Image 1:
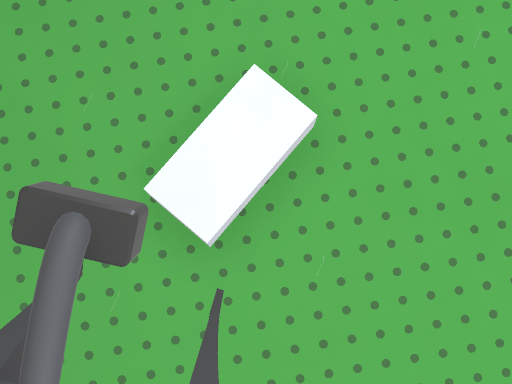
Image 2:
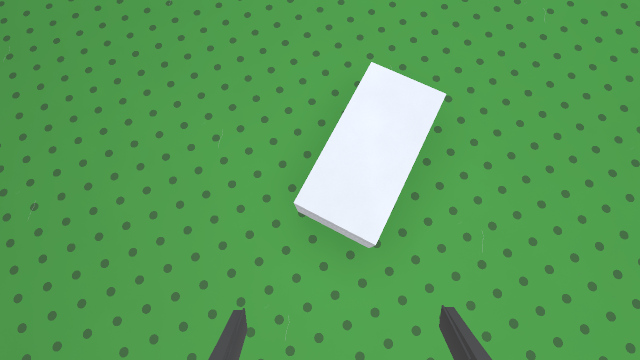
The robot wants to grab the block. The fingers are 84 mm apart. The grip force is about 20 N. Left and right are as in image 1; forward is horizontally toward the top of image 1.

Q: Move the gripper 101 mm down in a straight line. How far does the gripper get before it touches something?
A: About 89 mm
